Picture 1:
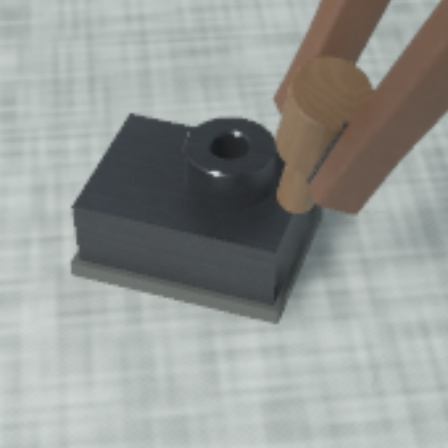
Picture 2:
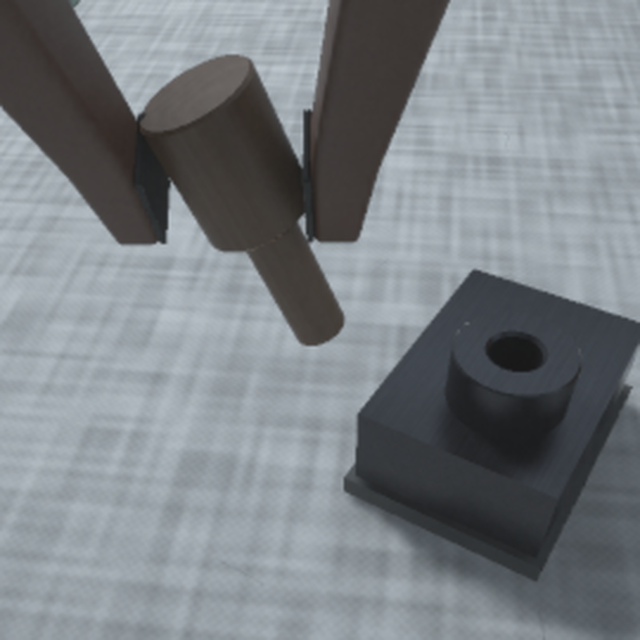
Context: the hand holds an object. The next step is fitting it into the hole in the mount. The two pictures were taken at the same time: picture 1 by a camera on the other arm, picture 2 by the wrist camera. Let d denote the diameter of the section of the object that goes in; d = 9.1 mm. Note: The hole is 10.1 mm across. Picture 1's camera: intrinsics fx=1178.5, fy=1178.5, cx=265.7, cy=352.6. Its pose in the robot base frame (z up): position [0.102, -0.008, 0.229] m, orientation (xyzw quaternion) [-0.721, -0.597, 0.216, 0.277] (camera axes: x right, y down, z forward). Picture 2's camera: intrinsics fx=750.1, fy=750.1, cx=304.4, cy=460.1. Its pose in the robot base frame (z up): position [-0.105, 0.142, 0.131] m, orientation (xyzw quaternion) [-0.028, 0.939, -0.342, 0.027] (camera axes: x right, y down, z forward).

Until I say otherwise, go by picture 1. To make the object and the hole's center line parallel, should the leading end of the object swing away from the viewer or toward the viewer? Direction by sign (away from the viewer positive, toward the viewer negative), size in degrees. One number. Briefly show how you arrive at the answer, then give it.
If it were straight, the object would be seen about 49° from end-on
It's seen about 30° from end-on
Its top leans 49 - 30 = 19° toward the viewer, so its leading end points away from the viewer
Answer: -19
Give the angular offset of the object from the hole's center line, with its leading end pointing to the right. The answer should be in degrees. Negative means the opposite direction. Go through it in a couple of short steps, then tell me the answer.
Leading end at (296, 196)
30 mm back along its center line: (320, 127)
If it were straight, that would be at (301, 88)
The difference has a component of 18.4 px to the right
At about 4.78 px/mm, that's 18.4 / 4.78 = 3.8 mm
Its top leans asin(3.8 / 30) = 7° that way, so its leading end points to the left
Answer: -7
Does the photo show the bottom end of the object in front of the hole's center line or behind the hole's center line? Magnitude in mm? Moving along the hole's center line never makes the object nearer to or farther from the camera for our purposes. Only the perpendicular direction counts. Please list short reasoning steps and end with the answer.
Picture 1: leading end at (296, 196), hole at (230, 144)
Picture 2: leading end at (320, 326), hole at (516, 351)
Let g be the gap along the axis, d the offset away from picture 1's camera, and s the offset to the right in picture 1
s ≈ 16.3 mm
In picture 1 it looks -11.6 mm out along the axis: 0.78 g + 0.63 d - 0.02 s = -11.6
In picture 2 it looks -32.5 mm across the axis (right is positive): 1.0 d + 0.06 s = -32.5
Solving: g = 12.6 mm, d = -33.5 mm
Answer: 33.5 mm in front
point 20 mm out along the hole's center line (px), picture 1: (230, 79)
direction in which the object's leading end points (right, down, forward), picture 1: [-0.14, 0.35, 0.92]
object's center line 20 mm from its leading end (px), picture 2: (270, 234)
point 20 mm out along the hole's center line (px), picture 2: (538, 260)
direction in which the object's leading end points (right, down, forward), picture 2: [0.39, 0.57, 0.72]
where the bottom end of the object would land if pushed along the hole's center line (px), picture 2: (321, 379)
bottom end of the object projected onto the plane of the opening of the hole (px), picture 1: (294, 235)
